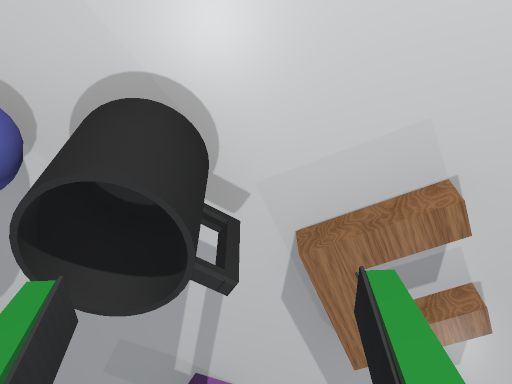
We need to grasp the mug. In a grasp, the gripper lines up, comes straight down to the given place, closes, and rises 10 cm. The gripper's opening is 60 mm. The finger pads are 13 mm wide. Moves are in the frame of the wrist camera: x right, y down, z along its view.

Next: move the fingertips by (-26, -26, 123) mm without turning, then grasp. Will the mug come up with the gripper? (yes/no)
yes

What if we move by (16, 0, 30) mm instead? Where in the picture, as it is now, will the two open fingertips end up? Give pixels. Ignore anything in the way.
(172, 273) and (389, 266)

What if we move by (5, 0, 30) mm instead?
(133, 273) and (350, 266)

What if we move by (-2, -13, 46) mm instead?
(124, 222) and (316, 216)
